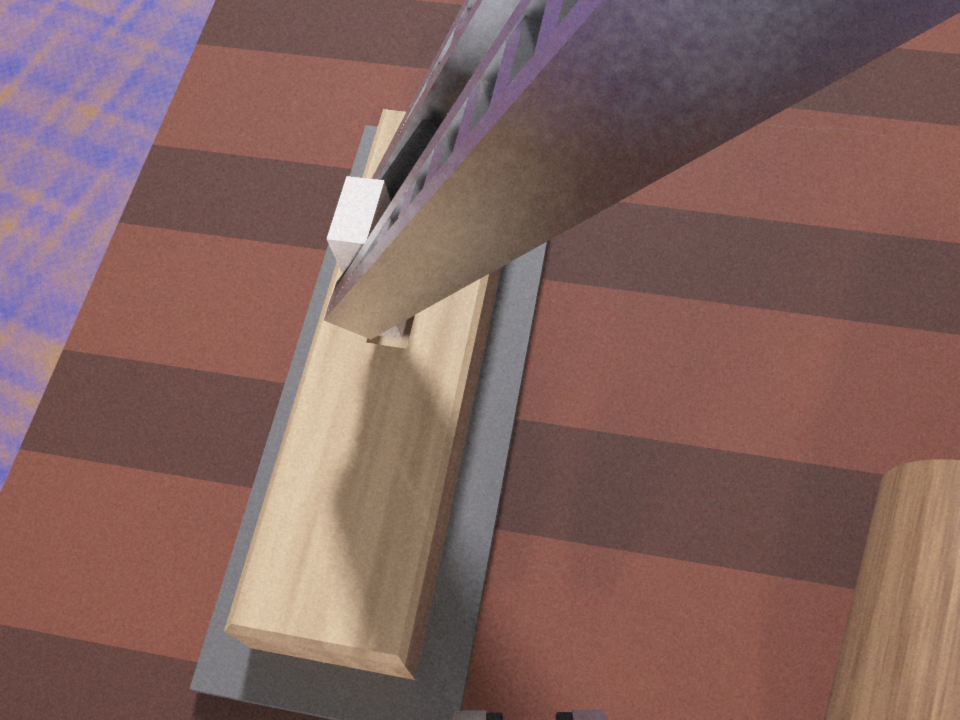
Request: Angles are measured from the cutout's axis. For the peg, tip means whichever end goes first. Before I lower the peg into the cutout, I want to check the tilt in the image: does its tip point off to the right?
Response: Yes

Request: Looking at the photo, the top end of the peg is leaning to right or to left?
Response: left

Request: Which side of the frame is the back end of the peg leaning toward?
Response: Left

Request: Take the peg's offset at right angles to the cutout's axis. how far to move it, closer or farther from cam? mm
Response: farther, 1.0 mm
